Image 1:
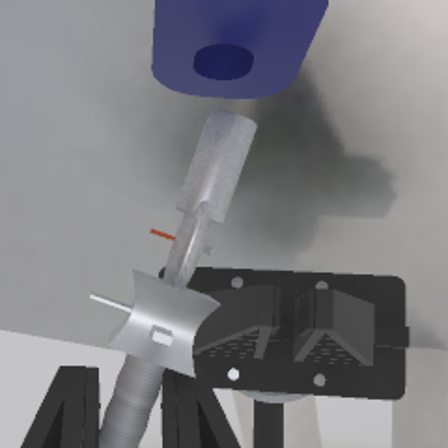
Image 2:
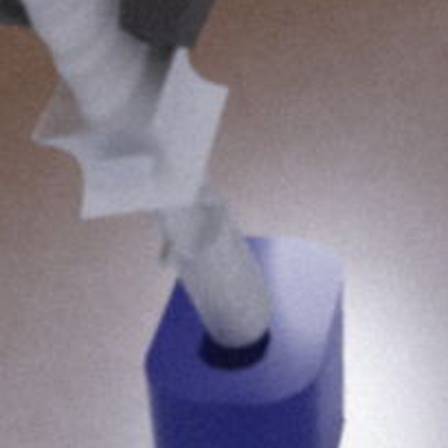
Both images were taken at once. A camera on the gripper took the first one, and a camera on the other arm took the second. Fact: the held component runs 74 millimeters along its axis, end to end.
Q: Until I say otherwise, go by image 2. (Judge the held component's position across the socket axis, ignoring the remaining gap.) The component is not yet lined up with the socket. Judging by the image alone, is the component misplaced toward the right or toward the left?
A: Toward the right

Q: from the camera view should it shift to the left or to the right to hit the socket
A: to the left

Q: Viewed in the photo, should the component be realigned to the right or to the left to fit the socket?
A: Left

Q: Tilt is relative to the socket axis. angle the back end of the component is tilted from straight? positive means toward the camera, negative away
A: +10°

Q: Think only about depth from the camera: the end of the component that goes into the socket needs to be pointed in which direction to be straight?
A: Toward the camera

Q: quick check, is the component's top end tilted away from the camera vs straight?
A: no

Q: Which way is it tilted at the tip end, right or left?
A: right

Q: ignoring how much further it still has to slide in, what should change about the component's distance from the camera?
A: make it farther
